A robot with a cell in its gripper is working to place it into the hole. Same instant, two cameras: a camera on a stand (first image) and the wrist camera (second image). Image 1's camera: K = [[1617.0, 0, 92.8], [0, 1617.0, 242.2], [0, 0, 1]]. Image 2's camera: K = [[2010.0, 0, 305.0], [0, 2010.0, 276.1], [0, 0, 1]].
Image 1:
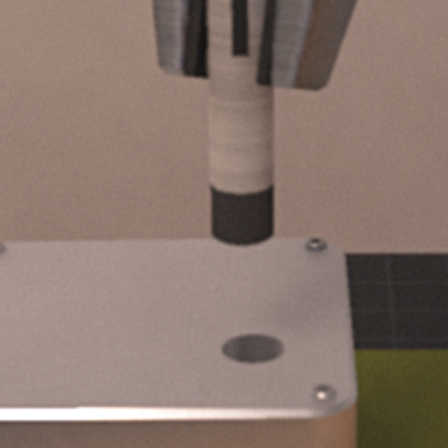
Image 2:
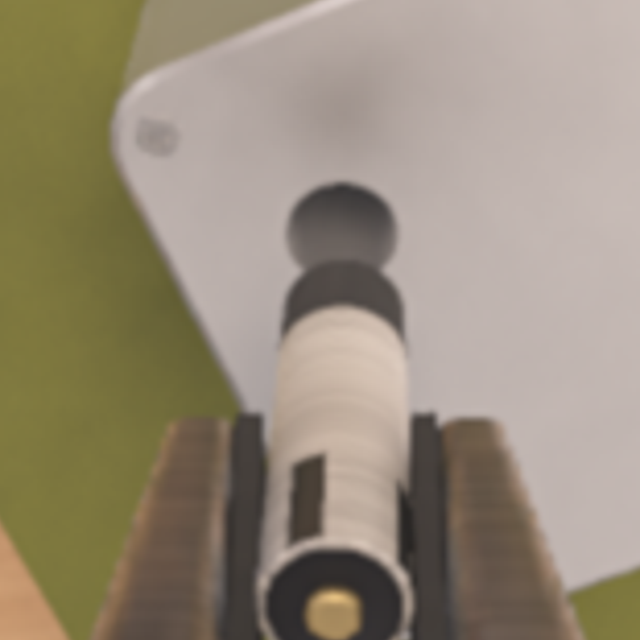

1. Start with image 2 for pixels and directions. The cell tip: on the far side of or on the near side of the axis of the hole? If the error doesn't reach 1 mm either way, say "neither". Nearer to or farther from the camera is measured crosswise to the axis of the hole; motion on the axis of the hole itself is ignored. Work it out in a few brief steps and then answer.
Image 2: tip at (343, 312), hole at (341, 234)
Image 1: tip at (242, 234), hole at (253, 348)
Let g be the gap along the axis, d the offset away from image 2's camera, and s the offset to the right in image 2
s ≈ 0.1 mm
In image 2 it looks 6.7 mm out along the axis: 0.41 g + 0.91 d = 6.7
In image 1 it looks 19.0 mm out along the axis: 0.88 g + 0.42 d + 0.19 s = 19.0
Solving: g = 23.0 mm, d = -3.0 mm
Answer: Near side
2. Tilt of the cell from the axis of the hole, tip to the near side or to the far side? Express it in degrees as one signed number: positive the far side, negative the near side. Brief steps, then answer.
If it were straight, the cell would be seen about 26° from end-on
It's seen about 26° from end-on
Its rear end leans 26 - 26 = 0°
Answer: 0
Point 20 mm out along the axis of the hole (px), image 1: (250, 243)
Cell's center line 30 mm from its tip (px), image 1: (241, 62)
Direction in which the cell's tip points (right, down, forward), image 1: [0.04, 0.91, 0.41]
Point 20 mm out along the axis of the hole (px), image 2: (342, 327)
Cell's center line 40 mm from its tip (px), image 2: (335, 574)
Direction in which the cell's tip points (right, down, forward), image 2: [0.03, -0.43, 0.90]
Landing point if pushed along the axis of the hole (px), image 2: (342, 207)
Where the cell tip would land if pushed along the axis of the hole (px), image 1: (245, 355)
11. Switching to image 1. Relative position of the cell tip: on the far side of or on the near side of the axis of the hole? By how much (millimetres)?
Near side, 2.5 mm
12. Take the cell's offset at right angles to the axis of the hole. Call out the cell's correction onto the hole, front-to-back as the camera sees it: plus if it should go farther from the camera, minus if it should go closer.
+2.5 mm
